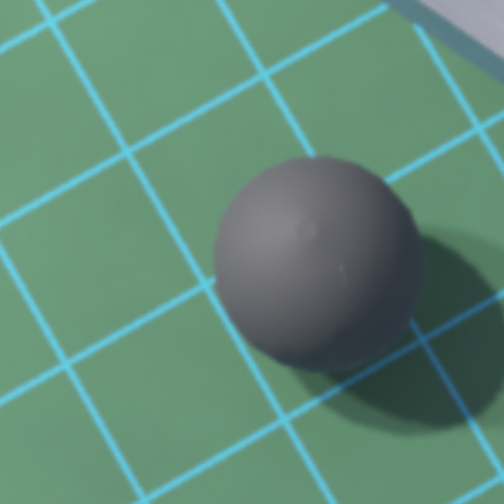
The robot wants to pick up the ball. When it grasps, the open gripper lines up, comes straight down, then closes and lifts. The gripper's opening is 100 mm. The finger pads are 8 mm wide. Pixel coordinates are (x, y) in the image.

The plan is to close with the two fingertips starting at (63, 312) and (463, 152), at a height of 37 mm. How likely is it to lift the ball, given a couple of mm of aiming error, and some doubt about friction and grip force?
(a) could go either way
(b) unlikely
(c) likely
a
